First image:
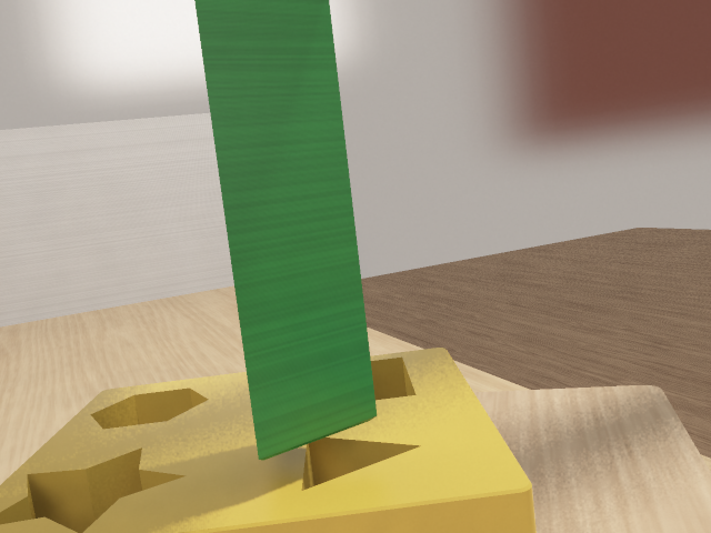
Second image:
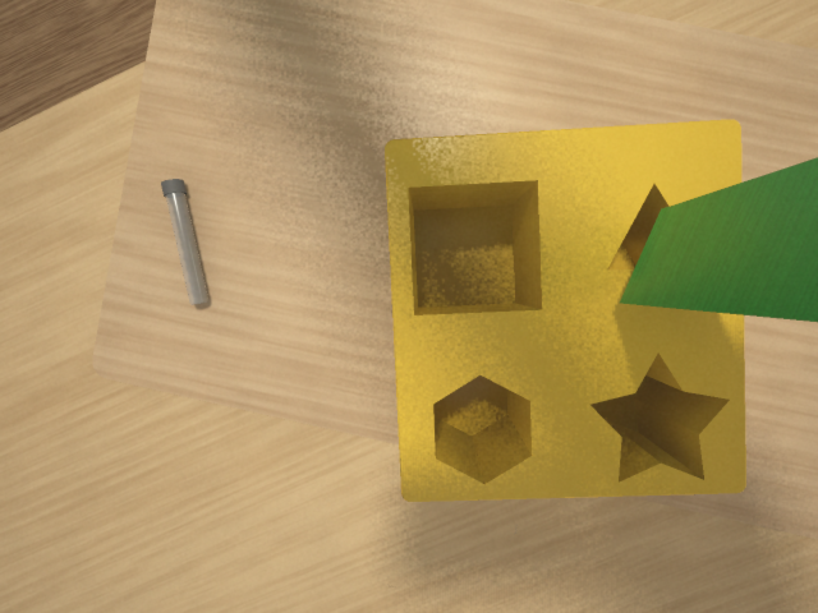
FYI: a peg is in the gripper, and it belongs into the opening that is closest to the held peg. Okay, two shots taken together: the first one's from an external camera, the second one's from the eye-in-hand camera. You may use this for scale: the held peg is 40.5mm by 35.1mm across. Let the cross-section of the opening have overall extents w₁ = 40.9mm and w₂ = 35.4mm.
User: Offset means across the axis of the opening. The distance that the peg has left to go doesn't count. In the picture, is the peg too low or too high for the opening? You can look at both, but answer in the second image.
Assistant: It's too low in the picture.

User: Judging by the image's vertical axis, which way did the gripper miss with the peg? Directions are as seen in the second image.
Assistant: Down

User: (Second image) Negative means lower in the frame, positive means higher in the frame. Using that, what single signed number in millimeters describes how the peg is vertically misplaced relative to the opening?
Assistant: -11.9 mm

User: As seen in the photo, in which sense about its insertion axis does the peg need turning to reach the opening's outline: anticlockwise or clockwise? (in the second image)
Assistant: clockwise
